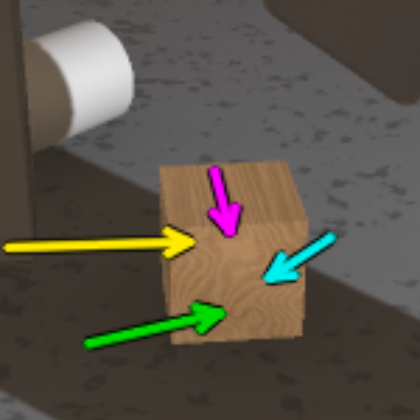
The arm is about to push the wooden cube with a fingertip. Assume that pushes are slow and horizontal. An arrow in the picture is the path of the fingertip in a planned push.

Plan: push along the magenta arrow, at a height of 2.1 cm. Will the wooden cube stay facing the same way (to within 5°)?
Yes

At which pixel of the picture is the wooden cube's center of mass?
[229, 250]

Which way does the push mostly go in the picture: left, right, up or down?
down

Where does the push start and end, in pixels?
From [214, 170] to [230, 231]
